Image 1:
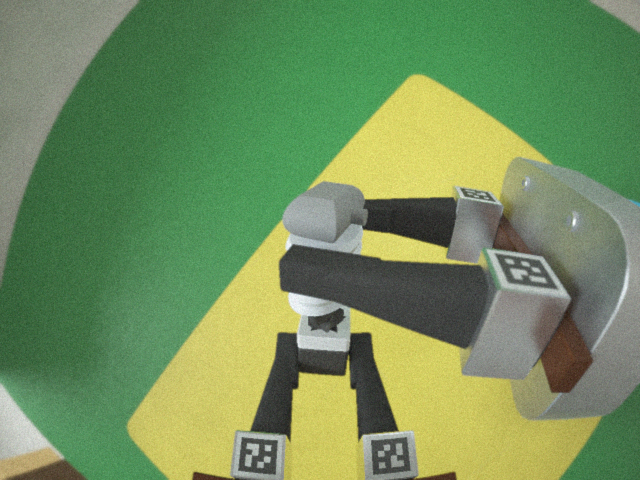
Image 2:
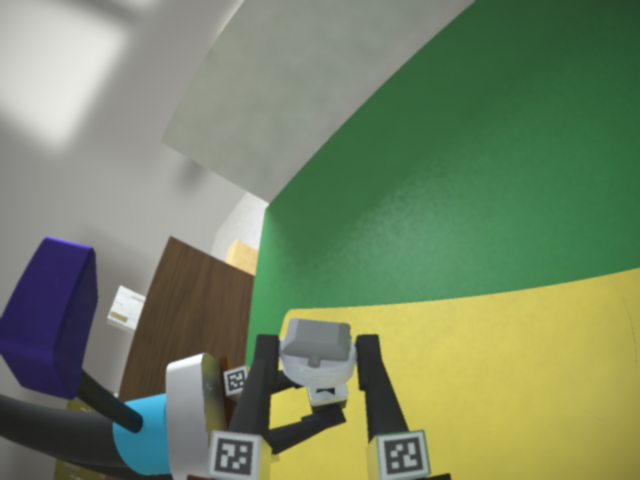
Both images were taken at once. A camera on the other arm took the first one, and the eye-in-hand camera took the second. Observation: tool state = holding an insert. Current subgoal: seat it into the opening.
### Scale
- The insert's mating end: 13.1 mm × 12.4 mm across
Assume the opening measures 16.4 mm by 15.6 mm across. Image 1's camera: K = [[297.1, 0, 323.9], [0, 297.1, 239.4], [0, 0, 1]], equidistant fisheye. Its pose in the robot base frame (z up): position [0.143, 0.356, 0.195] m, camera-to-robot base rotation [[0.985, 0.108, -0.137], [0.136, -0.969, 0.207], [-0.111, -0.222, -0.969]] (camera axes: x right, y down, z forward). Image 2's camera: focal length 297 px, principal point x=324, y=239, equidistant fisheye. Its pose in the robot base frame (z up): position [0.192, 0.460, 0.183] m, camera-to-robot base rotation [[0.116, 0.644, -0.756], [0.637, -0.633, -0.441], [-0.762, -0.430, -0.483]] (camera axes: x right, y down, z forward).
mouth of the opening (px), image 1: x=325, y=319
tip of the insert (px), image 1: x=324, y=325
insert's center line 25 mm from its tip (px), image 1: x=325, y=269
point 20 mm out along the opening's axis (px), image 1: x=326, y=277
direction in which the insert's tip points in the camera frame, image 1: [-0.02, 0.89, 0.45]
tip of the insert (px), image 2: x=317, y=383
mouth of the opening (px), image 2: x=326, y=382
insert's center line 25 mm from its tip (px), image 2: x=317, y=362
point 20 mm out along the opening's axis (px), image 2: x=327, y=366
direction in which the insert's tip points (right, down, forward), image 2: [-0.01, 0.77, 0.63]
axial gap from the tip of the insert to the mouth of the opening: 1.2 mm
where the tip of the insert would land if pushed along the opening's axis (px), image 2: x=317, y=384
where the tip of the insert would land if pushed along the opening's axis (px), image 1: x=324, y=327
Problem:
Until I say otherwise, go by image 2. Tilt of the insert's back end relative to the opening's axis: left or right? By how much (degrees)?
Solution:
0 degrees
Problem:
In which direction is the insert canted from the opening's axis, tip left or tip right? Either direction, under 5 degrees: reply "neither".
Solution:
neither
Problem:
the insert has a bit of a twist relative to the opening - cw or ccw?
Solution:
cw
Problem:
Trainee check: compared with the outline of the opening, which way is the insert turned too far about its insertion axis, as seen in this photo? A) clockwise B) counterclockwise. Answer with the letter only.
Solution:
A
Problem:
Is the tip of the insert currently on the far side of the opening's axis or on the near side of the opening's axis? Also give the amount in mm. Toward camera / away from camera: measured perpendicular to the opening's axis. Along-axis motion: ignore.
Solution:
near side, 1.0 mm
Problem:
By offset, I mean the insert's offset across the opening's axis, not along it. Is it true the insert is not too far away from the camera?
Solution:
Yes
